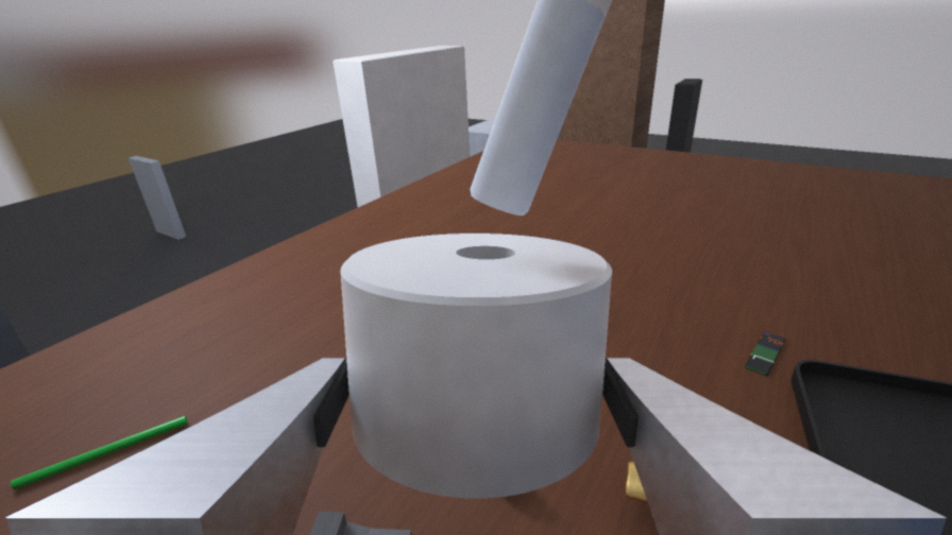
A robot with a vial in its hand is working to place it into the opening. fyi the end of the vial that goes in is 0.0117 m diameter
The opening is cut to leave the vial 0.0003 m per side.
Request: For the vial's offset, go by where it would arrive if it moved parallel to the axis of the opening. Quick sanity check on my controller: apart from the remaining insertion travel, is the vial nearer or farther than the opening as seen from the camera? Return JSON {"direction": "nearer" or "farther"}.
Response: {"direction": "nearer"}

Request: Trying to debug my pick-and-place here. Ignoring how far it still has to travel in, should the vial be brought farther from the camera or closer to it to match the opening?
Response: Farther

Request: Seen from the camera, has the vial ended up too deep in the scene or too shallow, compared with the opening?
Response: Too shallow

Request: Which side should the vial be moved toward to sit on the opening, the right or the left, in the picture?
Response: left

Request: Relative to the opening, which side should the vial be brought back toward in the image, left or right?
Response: Left

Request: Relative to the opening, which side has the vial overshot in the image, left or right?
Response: Right

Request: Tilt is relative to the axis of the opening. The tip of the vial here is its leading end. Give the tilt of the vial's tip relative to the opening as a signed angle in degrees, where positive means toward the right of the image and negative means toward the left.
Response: -20°
